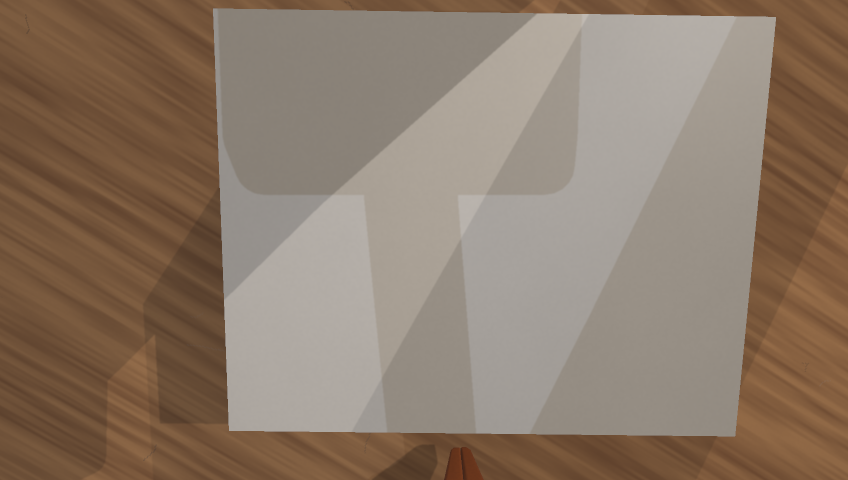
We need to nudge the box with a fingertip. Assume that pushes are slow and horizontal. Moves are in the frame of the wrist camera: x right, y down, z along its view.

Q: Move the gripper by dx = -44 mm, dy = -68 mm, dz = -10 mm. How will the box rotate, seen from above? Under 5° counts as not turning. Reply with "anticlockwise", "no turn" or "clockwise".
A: clockwise

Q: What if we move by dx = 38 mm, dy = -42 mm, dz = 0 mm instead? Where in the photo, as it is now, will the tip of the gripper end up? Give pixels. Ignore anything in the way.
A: (592, 311)
